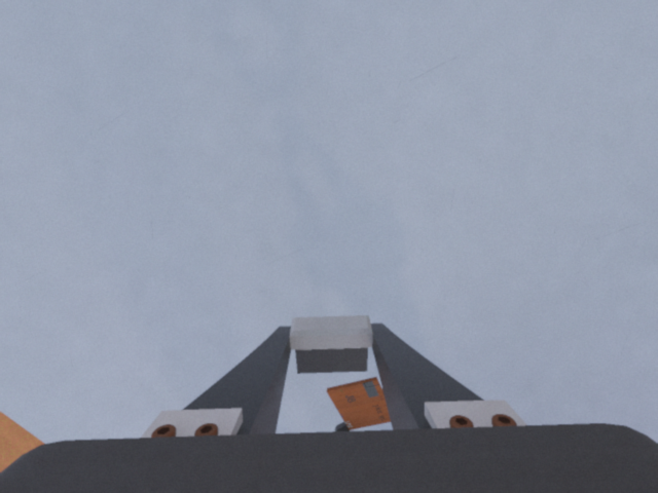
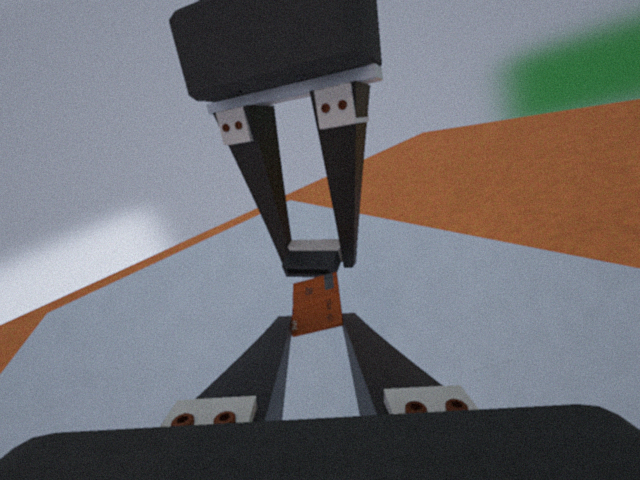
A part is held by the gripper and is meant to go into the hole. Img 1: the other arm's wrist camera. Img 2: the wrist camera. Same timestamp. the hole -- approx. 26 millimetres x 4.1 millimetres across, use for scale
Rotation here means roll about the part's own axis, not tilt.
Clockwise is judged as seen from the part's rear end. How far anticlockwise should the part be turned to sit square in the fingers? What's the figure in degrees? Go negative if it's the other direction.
-17.0

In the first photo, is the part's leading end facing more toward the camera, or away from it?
toward
